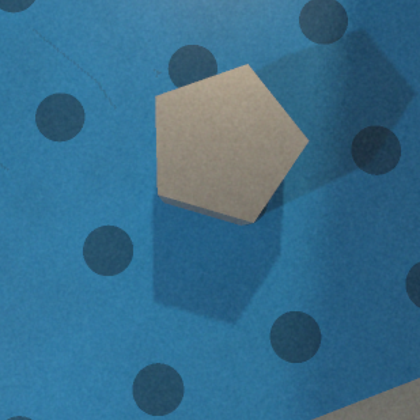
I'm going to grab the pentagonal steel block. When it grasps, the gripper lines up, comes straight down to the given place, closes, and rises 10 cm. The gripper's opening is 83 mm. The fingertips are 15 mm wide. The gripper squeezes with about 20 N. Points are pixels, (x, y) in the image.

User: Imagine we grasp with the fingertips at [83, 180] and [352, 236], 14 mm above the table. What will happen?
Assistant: It's held firmly, and lifts cleanly.
